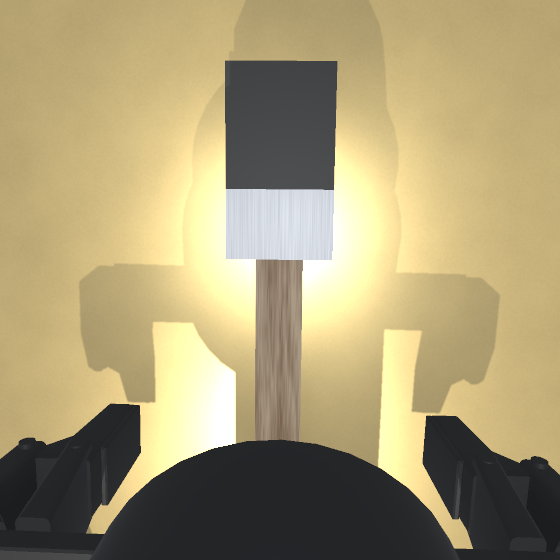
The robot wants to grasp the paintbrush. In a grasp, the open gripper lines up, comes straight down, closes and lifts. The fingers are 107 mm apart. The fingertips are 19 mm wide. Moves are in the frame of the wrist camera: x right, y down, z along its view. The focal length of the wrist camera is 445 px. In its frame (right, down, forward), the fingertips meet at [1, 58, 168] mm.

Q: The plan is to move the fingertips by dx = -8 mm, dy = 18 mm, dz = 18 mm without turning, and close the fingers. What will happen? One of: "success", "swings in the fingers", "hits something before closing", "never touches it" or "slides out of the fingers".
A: success
